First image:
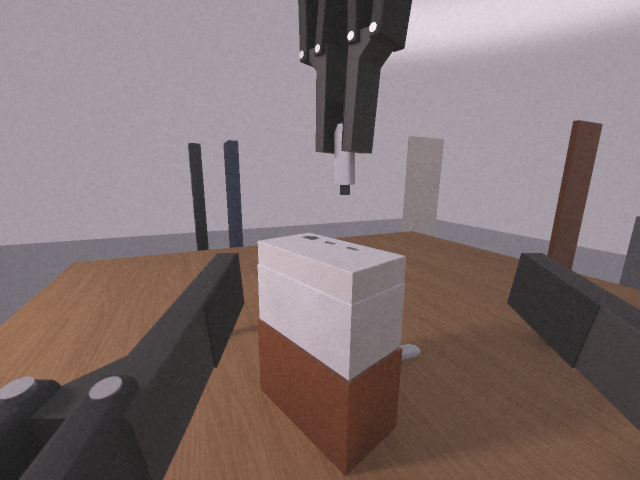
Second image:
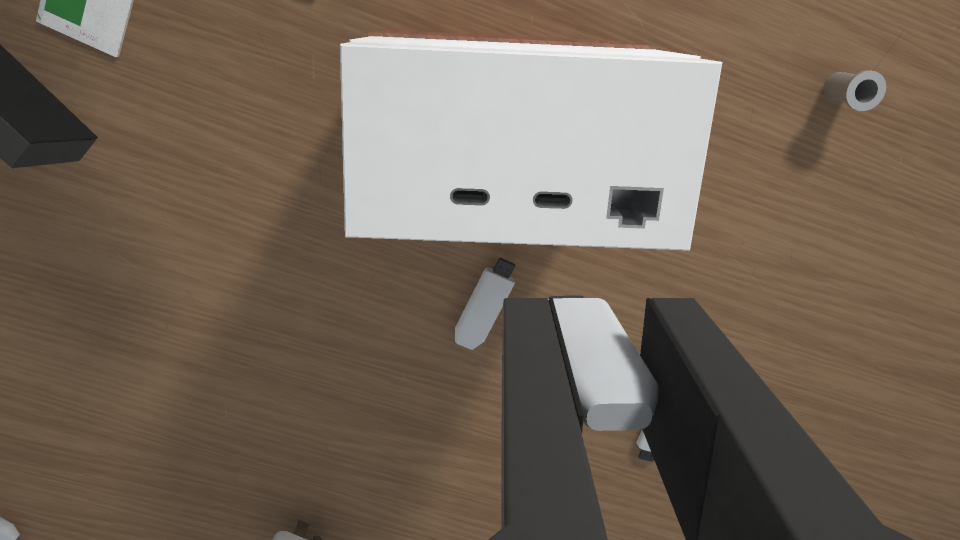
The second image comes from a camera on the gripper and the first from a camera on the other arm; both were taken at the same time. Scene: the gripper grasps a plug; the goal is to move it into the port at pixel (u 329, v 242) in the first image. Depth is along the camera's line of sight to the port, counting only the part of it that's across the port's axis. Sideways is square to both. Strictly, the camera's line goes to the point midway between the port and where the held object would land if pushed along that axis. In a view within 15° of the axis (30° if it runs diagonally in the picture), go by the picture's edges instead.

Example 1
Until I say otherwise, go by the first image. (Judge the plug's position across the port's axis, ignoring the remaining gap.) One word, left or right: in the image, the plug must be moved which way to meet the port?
left
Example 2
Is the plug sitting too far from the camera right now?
Yes
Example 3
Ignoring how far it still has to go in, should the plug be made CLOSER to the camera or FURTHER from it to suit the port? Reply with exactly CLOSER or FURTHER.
CLOSER
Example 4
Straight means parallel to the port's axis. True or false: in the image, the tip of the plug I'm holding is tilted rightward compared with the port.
True
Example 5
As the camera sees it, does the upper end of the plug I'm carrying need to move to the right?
Yes
